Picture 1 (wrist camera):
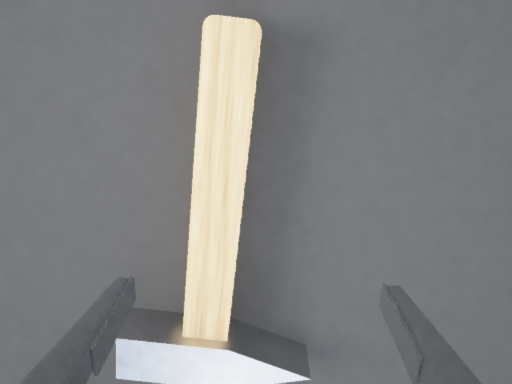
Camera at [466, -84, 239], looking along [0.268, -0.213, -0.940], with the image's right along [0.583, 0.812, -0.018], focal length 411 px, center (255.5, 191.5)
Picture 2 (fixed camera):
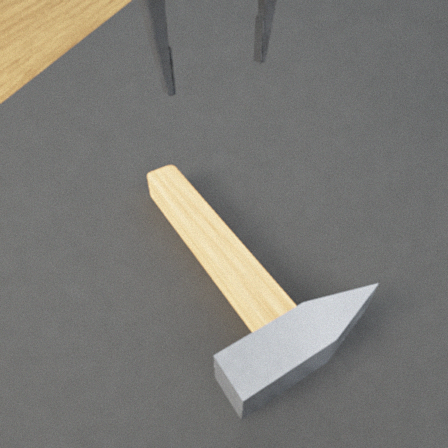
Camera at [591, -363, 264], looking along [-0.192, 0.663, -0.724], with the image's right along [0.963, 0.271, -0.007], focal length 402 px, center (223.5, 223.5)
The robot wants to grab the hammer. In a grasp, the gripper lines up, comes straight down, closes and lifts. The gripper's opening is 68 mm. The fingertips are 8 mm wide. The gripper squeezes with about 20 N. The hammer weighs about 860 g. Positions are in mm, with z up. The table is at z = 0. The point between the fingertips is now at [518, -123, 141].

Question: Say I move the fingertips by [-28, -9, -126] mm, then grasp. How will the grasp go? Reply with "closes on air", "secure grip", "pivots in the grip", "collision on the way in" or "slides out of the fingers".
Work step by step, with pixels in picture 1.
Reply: Open fingertips: [157, 132] and [280, 135]
Their height above the table: 15 mm
Way in: clear.
The fingers overlap it by 9 mm from their tips.
Width at the pads: 28 mm
Once gripped, the pads press on it about 5° from head-on.
Weight: about 860 g
Center of mass: [200, 336], 137 mm horizontally from the middle of where it's gripped
That's more twist than the pads can resist.
Answer: pivots in the grip

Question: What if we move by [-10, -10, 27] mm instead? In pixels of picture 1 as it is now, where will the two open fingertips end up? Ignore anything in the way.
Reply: [34, 347] and [350, 357]

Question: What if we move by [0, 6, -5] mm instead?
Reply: [157, 266] and [394, 273]

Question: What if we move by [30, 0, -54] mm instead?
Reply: [220, 267] and [382, 271]

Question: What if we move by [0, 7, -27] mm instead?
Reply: [175, 232] and [377, 237]

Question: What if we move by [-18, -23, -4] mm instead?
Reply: [38, 276] and [274, 283]
